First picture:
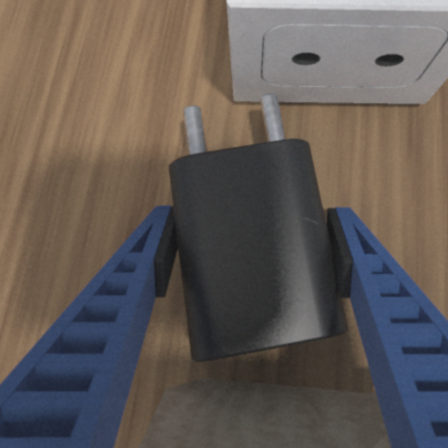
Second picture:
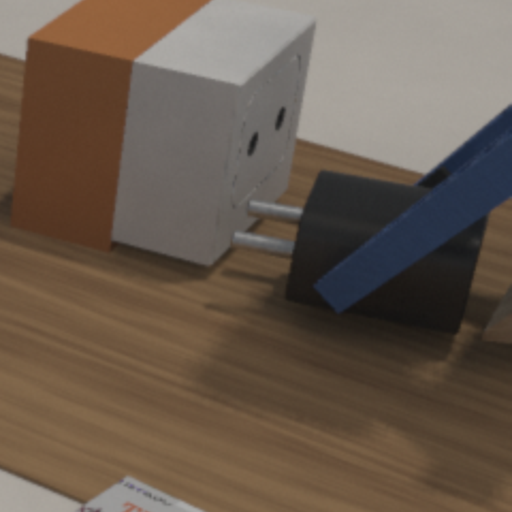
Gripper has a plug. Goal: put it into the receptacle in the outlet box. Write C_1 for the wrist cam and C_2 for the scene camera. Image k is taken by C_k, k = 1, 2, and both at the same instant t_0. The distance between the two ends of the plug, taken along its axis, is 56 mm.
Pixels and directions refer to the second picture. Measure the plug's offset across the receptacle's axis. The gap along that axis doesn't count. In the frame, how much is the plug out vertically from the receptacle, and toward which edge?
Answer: 23.3 mm, toward the bottom edge
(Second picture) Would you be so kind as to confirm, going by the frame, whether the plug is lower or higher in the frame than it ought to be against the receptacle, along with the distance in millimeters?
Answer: Lower, 23.3 mm
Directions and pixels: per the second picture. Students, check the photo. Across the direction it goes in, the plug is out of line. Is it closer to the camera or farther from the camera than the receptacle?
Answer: Closer
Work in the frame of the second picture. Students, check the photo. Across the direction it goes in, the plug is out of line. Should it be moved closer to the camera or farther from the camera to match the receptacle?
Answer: Farther
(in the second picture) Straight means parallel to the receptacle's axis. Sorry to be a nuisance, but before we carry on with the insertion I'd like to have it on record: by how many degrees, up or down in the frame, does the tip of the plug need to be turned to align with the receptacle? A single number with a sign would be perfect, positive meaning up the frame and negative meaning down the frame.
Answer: +4°
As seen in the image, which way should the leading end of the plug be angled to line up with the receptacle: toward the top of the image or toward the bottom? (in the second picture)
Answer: top
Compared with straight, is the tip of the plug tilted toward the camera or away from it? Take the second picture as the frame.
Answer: The tip is tilted 10° toward the camera.
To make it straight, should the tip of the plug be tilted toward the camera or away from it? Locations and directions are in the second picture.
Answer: The tip should be tilted 10° away from the camera.
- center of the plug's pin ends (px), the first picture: (230, 101)
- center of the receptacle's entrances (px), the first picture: (347, 59)
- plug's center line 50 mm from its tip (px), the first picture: (265, 315)
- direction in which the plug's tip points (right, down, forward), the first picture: [-0.17, -0.93, 0.32]
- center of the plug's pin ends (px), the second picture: (239, 222)
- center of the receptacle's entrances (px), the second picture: (266, 131)
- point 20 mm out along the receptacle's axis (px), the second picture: (344, 149)
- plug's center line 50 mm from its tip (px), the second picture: (450, 262)
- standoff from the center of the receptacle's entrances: 5.5 mm
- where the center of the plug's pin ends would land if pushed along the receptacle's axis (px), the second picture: (218, 217)
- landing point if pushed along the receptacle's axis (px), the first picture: (230, 81)
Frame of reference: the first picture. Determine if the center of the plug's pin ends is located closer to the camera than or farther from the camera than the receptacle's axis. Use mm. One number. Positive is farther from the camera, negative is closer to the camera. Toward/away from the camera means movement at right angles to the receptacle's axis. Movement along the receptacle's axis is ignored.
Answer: +11.0
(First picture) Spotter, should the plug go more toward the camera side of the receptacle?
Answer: Yes
